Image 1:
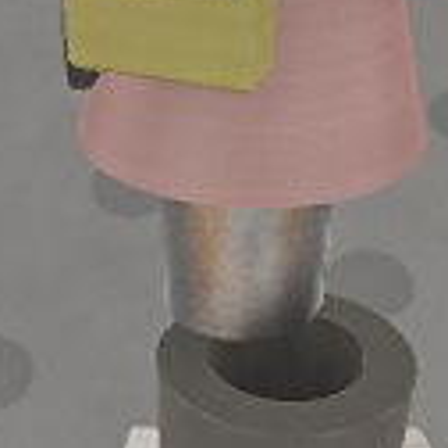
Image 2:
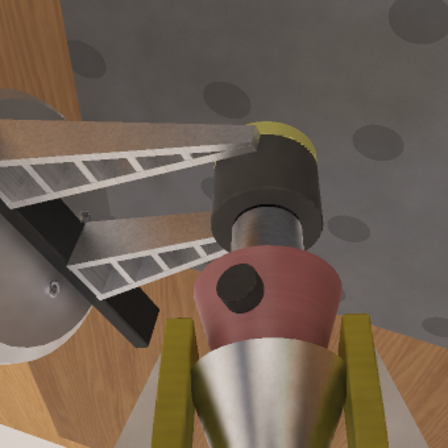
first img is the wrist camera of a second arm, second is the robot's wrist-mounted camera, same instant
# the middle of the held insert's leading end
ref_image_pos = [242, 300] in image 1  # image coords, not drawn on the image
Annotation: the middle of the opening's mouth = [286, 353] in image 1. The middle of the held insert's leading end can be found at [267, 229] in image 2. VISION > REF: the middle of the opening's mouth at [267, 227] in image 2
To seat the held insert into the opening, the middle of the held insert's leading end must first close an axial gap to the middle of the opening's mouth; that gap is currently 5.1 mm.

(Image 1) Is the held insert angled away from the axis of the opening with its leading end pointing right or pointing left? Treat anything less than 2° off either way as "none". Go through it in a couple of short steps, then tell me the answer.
Leading end at [242, 300]
20 mm back along its center line: [251, 100]
If it were straight, that would be at [252, 100]
The difference has a component of 0.2 px left
At about 11.4 px/mm, that's 0.2 / 11.4 = 0.0 mm
Its tail end leans asin(0.0 / 20) = 0° that way
Final answer: none

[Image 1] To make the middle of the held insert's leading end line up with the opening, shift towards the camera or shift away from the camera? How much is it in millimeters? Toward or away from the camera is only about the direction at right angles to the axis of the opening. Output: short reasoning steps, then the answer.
Image 1: leading end at [242, 300], opening at [286, 353]
Image 2: leading end at [267, 229], opening at [267, 227]
Let g be the gap along the axis, d the offset away from image 1's camera, and s the offset to the right in image 1
s ≈ -4.9 mm
In image 1 it looks 5.0 mm out along the axis: 0.83 g + 0.56 d + 0.02 s = 5.0
In image 2 it looks 0.0 mm across the axis (right is positive): 0.96 d + 0.27 s = 0.0
Solving: g = 5.2 mm, d = 1.4 mm
Final answer: Towards, 1.4 mm
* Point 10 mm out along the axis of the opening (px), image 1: [294, 266]
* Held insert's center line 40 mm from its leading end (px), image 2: [269, 396]
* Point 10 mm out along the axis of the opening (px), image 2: [267, 260]
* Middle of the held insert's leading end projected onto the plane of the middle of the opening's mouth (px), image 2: [266, 213]
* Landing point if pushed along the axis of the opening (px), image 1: [239, 343]

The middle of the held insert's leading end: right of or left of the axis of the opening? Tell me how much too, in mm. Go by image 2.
0.0 mm
